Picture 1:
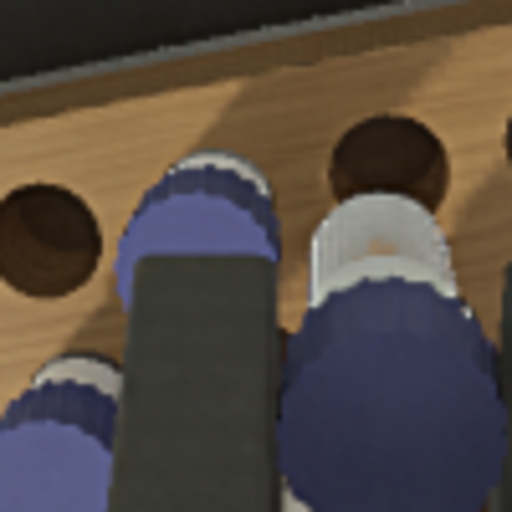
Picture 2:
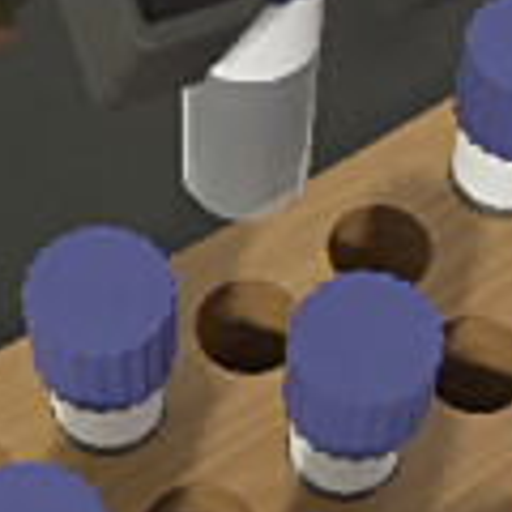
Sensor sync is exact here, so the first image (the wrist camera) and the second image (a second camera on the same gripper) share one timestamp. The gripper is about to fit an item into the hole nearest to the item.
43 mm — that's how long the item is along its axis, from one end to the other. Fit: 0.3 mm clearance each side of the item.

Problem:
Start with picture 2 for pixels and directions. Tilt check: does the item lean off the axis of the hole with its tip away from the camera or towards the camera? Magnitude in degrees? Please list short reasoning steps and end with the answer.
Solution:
Tip at (245, 173)
10 mm back along its center line: (247, 108)
If it were straight, that would be at (247, 108)
The difference has a component of 0.0 px away from the camera
At about 9.02 px/mm, that's 0.0 / 9.02 = 0.0 mm
Its rear end leans asin(0.0 / 10) = 0° that way
Final answer: 0 deg

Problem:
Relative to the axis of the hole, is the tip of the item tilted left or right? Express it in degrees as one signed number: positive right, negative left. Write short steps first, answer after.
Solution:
Tip at (245, 173)
10 mm back along its center line: (247, 108)
If it were straight, that would be at (247, 108)
The difference has a component of 0.0 px left
At about 11.3 px/mm, that's 0.0 / 11.3 = 0.0 mm
Its rear end leans asin(0.0 / 10) = 0° that way
Final answer: 0

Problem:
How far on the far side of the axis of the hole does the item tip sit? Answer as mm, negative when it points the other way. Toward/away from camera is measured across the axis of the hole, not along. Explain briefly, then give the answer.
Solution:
Picture 2: tip at (245, 173), hole at (249, 326)
Picture 1: tip at (379, 257), hole at (389, 173)
Let g be the gap along the axis, d the offset away from picture 2's camera, and s the offset to the right in picture 2
s ≈ -1.2 mm
In picture 2 it looks 14.1 mm out along the axis: 0.49 g + 0.87 d + 0.01 s = 14.1
In picture 1 it looks 6.9 mm out along the axis: 0.22 g - 0.83 d + 0.51 s = 6.9
Solving: g = 30.5 mm, d = -1.0 mm
Final answer: -1.0
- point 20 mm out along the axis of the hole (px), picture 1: (395, 222)
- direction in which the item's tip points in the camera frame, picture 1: [-0.07, -0.20, 0.98]
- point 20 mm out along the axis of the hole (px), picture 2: (255, 226)
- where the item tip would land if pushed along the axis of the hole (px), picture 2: (238, 334)
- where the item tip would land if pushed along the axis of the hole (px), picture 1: (373, 178)
